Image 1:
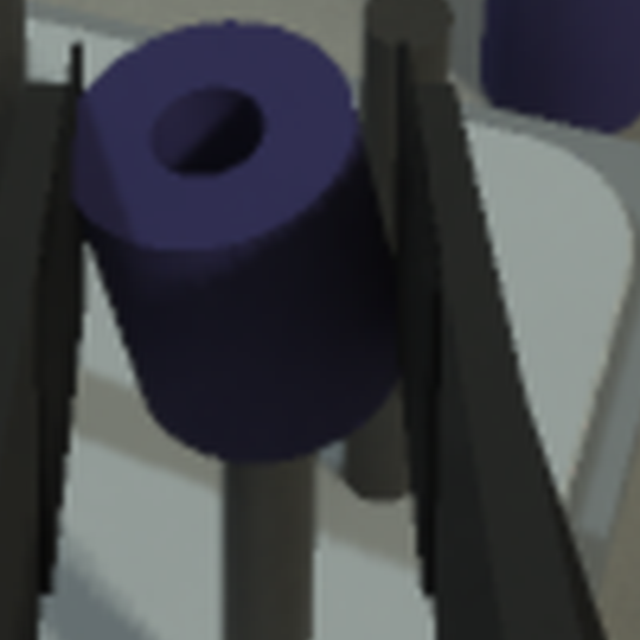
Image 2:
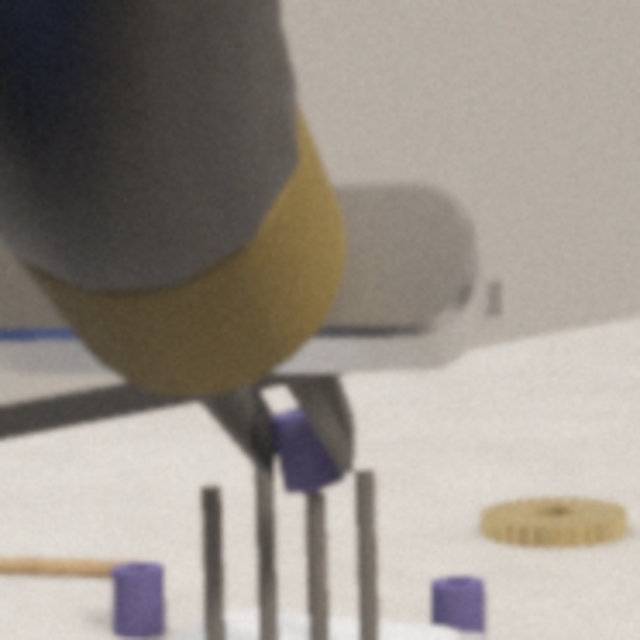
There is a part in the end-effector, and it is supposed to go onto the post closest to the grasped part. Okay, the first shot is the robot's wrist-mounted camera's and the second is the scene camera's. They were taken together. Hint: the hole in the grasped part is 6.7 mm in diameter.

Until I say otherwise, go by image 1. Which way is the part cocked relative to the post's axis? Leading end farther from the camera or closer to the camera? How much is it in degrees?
1° farther
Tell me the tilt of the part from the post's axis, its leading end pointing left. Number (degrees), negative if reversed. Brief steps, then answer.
Leading end at [273, 350]
20 mm back along its center line: [210, 139]
If it were straight, that would be at [277, 134]
The difference has a component of 67.0 px left
At about 17.55 px/mm, that's 67.0 / 17.55 = 3.8 mm
Its top leans asin(3.8 / 20) = 11° that way, so its leading end points right
Final answer: -11
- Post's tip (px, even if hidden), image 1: [271, 371]
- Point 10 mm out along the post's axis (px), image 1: [273, 269]
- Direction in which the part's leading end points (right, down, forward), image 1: [0.18, 0.71, 0.69]
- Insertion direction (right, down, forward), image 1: [-0.01, 0.72, 0.69]
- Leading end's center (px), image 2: [315, 485]
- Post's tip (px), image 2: [315, 493]
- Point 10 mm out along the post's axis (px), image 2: [314, 457]
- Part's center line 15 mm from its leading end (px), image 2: [303, 431]
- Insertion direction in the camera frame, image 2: [0.03, 1.00, -0.01]
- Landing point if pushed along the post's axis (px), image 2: [315, 493]
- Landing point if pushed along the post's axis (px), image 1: [272, 371]
